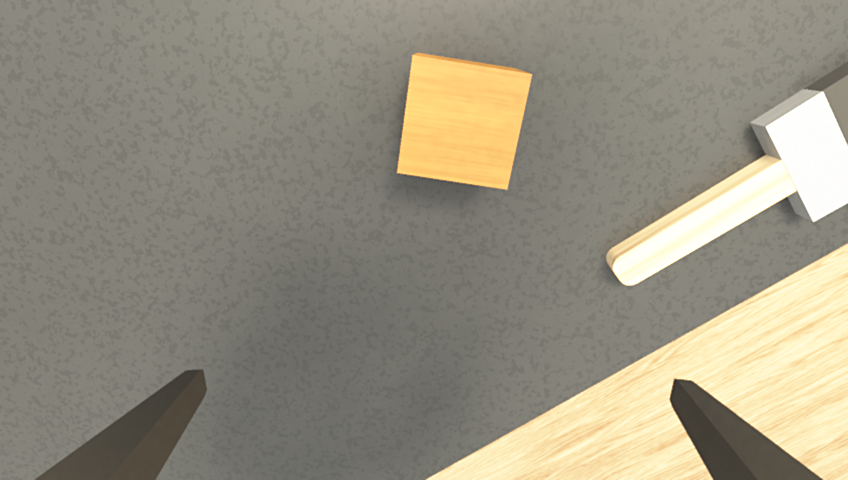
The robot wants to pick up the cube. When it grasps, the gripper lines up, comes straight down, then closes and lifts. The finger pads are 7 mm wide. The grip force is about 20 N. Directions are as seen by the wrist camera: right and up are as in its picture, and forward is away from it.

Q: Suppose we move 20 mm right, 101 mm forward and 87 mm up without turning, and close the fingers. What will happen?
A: It's held firmly, and lifts cleanly.

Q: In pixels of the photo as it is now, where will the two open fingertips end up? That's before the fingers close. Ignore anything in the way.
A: (352, 112) and (602, 114)

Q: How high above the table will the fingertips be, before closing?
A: 27 mm

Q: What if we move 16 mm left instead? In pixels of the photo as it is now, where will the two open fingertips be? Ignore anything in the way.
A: (138, 379) and (603, 389)

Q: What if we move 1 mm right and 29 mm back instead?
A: (140, 424) and (760, 438)
